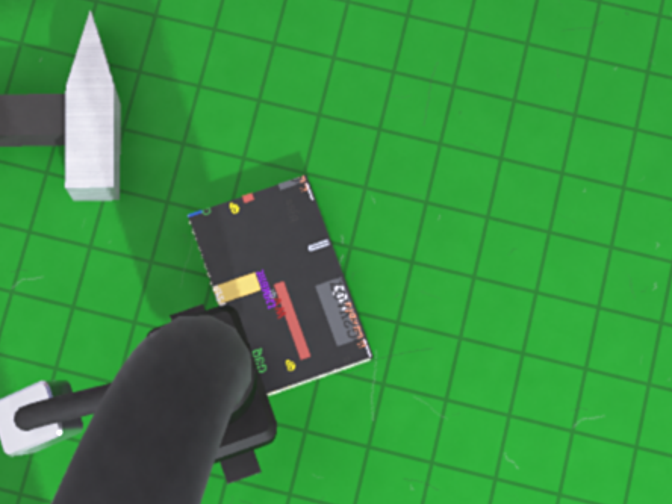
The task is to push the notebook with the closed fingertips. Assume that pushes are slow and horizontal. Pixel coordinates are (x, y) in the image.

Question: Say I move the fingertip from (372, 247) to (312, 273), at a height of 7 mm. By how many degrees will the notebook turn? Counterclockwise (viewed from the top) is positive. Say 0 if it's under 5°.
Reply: 0
